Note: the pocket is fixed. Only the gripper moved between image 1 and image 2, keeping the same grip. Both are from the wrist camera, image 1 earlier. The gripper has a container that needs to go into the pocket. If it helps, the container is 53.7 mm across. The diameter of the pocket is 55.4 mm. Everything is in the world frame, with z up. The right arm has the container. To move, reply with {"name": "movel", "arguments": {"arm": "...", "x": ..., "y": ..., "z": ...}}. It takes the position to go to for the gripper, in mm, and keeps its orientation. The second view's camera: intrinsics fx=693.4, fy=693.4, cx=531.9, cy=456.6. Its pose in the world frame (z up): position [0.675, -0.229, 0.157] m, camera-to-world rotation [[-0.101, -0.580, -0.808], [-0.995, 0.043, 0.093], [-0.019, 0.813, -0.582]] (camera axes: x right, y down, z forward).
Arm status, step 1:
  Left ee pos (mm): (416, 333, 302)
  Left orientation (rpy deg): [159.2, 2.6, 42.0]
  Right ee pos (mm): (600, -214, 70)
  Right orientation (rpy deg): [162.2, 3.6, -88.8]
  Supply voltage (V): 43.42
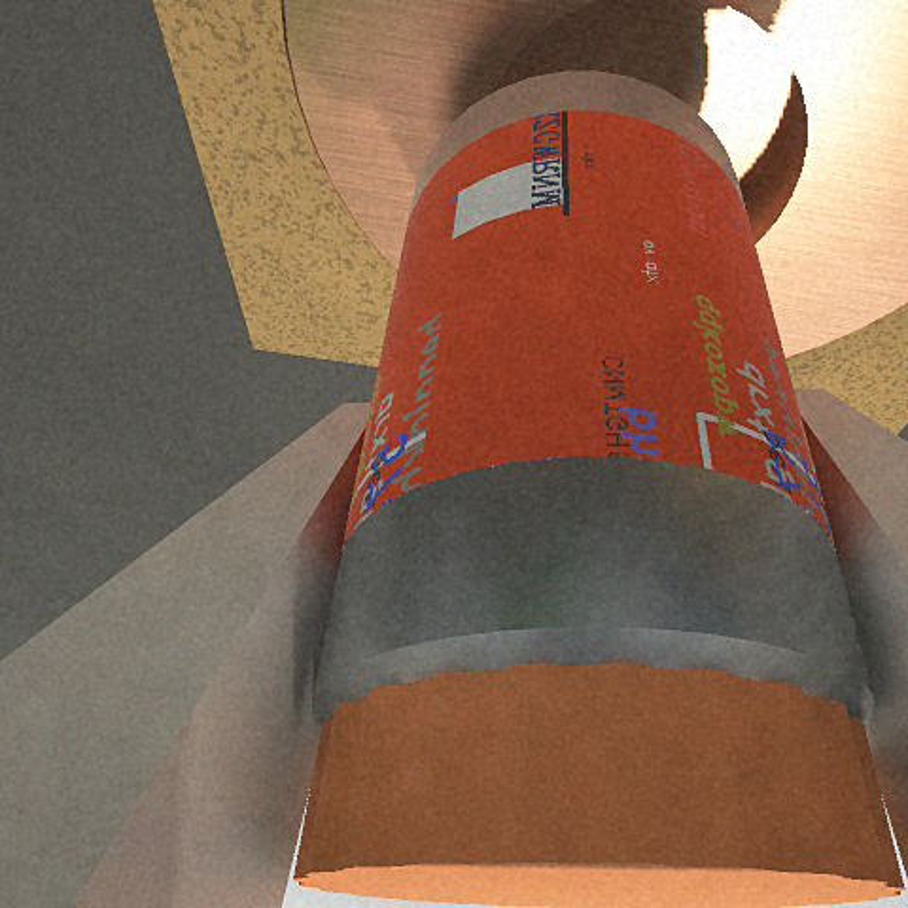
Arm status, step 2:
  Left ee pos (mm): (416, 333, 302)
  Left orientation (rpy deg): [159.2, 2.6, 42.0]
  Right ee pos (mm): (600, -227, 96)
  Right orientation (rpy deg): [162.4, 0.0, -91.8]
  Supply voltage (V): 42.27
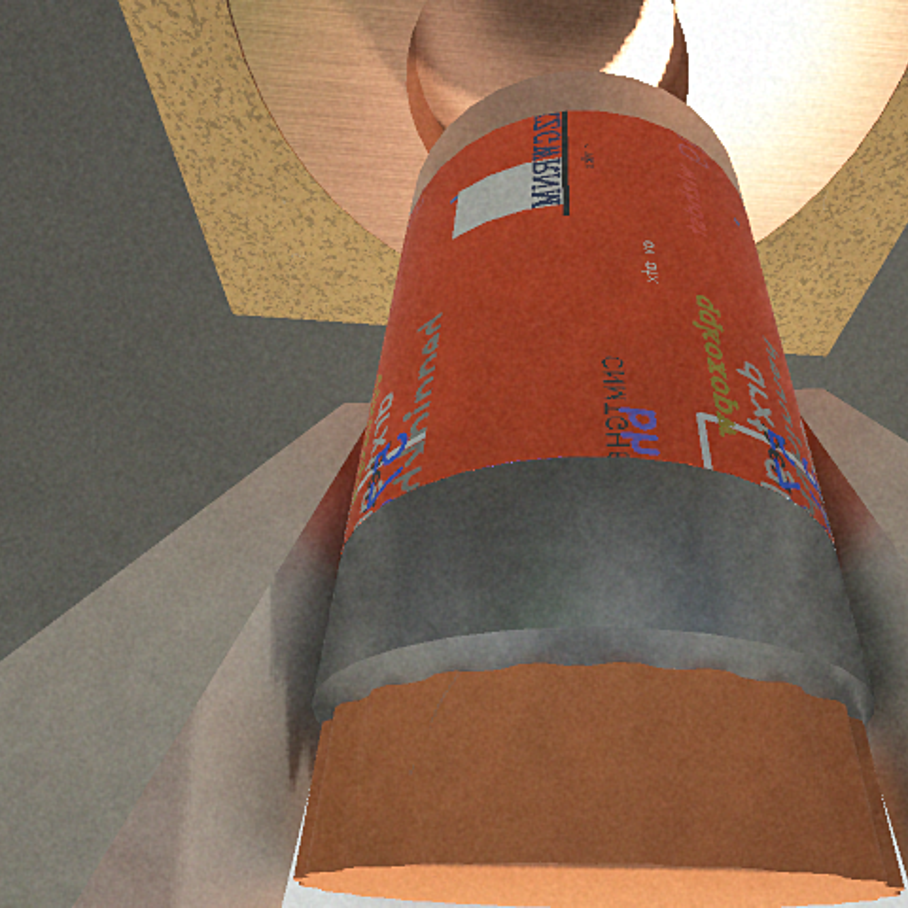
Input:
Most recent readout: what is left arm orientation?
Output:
[159.2, 2.6, 42.0]
